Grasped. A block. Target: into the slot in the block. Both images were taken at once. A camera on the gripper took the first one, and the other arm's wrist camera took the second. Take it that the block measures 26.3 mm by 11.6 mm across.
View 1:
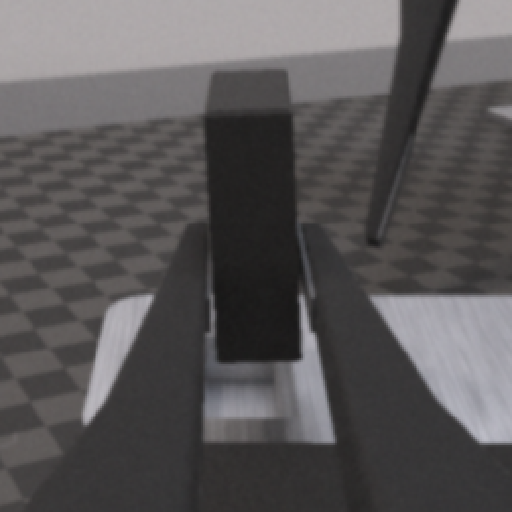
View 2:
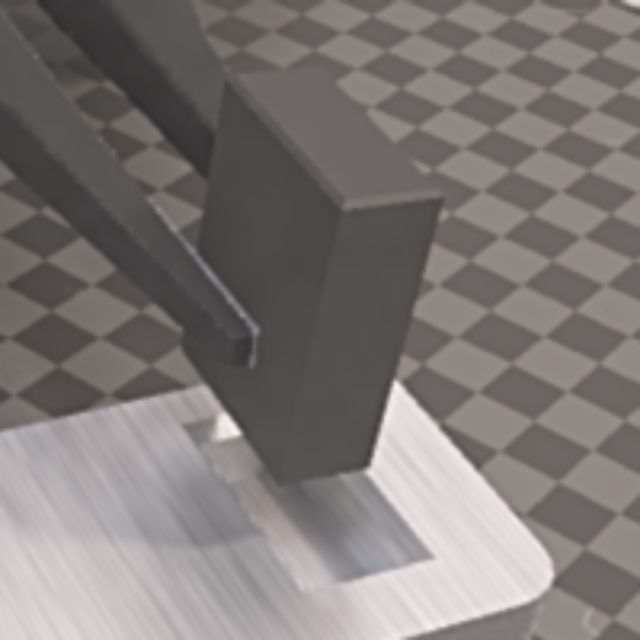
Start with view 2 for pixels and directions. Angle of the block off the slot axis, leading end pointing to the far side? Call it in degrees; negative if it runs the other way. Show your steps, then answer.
Leading end at [271, 411]
30 mm back along its center line: [323, 173]
If it were straight, that would be at [310, 175]
The difference has a component of 4.7 px to the far side
At about 5.11 px/mm, that's 4.7 / 5.11 = 0.9 mm
Its rear end leans asin(0.9 / 30) = 2° that way, so its leading end points to the near side
So: -2
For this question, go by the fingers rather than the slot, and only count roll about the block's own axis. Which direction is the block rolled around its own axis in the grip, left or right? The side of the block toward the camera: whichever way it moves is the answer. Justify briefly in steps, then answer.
Across its leading end, its midline runs from [231, 418] to [310, 404]
Square in the fingers, that would run from [231, 419] to [310, 404]
So it's rolled about 2° left
So: left
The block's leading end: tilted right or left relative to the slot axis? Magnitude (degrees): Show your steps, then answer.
Leading end at [271, 411]
30 mm back along its center line: [323, 173]
If it were straight, that would be at [310, 175]
The difference has a component of 11.8 px right
At about 9.76 px/mm, that's 11.8 / 9.76 = 1.2 mm
Its rear end leans asin(1.2 / 30) = 2° that way, so its leading end points left
So: left, 2°
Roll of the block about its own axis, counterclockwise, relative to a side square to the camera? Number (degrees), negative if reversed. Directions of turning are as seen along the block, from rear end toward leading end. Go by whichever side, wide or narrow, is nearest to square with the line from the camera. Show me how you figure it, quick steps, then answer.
Across its leading end, its midline runs from [231, 418] to [310, 404]
Square to the camera, that would run from [227, 402] to [315, 420]
So it's rolled about 34° counterclockwise
So: 34
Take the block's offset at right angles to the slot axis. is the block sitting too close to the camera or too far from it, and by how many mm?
too far from the camera, 2.1 mm
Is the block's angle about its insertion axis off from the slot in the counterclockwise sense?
No.
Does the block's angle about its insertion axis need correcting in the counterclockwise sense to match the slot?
Yes.
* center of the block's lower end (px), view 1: [259, 323]
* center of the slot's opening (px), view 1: [235, 364]
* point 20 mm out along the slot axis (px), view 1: [236, 236]
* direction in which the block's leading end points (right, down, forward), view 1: [0.05, 0.99, 0.15]
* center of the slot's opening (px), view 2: [304, 489]
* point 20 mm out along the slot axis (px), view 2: [332, 348]
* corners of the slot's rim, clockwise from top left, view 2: [202, 431], [297, 408], [413, 551], [312, 579]
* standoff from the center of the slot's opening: 8.7 mm
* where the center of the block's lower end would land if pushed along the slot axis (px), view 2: [261, 470]
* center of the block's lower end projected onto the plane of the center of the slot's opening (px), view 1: [258, 379]
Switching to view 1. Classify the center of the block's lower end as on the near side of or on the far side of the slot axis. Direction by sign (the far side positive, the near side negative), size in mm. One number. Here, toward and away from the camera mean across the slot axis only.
-4.8
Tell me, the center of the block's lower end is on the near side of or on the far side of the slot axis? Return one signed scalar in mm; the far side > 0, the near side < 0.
-4.8
